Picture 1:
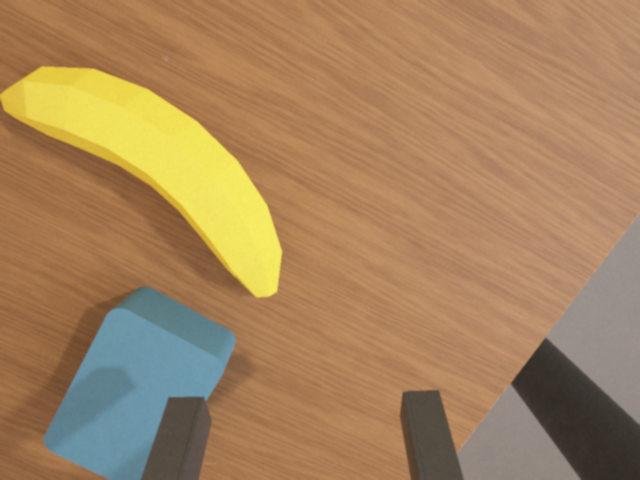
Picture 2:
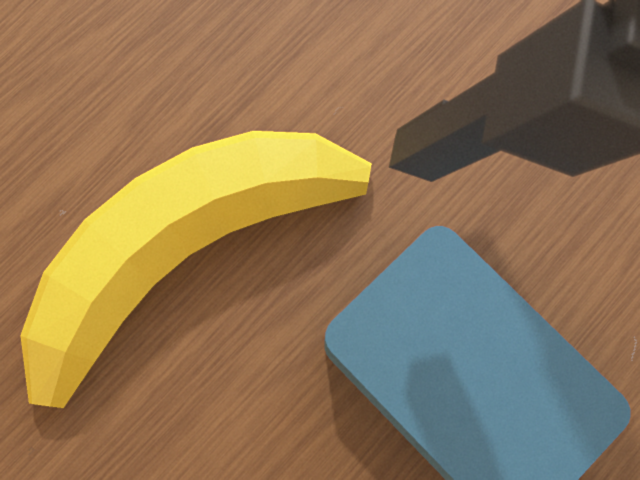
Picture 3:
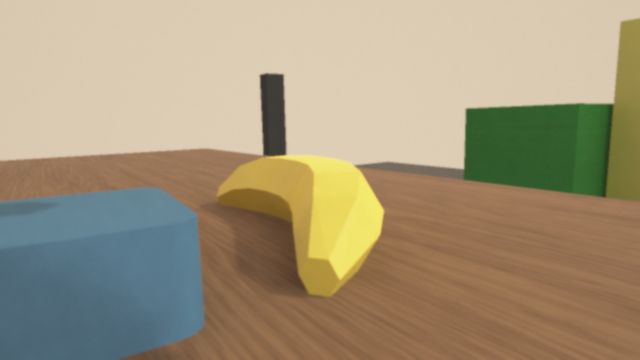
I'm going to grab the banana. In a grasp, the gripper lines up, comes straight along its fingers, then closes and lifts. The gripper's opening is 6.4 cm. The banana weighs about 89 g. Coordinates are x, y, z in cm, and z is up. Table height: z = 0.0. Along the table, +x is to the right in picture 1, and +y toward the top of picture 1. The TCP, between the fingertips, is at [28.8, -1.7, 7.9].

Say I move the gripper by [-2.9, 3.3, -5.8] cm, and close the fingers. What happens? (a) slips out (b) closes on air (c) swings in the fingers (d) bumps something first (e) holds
a
